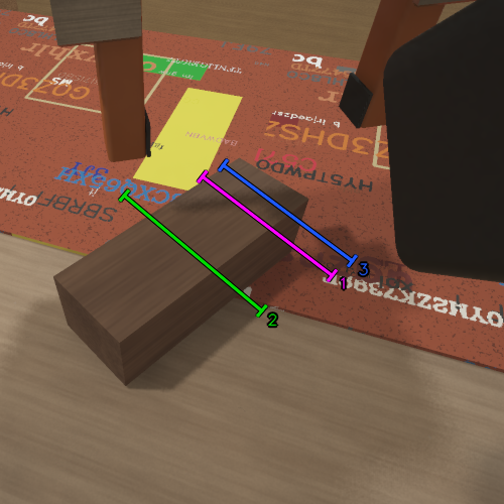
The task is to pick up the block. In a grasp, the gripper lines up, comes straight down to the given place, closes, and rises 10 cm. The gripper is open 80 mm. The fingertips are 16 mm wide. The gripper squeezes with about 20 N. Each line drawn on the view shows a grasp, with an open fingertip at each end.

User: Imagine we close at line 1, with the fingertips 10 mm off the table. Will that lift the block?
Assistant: Yes
